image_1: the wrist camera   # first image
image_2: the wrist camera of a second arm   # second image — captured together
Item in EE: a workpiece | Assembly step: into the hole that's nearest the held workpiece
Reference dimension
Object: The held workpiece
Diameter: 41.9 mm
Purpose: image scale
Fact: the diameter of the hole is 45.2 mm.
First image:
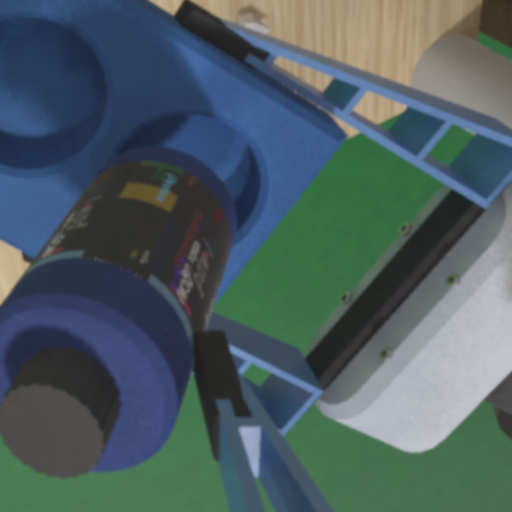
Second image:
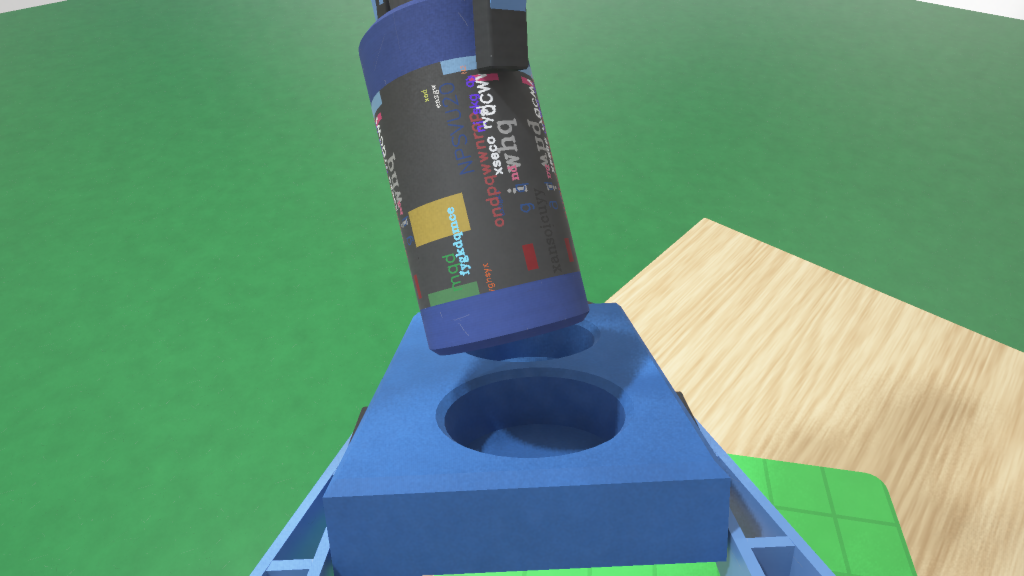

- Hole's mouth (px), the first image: (184, 189)
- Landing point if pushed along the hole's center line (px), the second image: (514, 394)
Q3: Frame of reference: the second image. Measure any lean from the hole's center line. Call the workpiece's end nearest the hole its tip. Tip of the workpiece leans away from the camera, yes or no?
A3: No
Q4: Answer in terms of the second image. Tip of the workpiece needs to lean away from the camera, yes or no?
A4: Yes
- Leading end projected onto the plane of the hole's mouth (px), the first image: (155, 190)
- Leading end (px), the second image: (511, 336)
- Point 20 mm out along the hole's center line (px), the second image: (530, 330)
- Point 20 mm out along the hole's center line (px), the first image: (194, 220)
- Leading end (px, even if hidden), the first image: (161, 214)
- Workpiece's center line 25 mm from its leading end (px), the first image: (139, 257)
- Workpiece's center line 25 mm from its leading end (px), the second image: (488, 241)
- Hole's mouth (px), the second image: (533, 405)
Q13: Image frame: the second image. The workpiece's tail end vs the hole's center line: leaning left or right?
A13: Left
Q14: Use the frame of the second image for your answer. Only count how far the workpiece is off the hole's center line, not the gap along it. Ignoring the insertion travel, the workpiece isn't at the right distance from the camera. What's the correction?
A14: Bring it closer to the camera.
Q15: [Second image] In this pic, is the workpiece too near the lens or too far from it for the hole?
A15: Too far
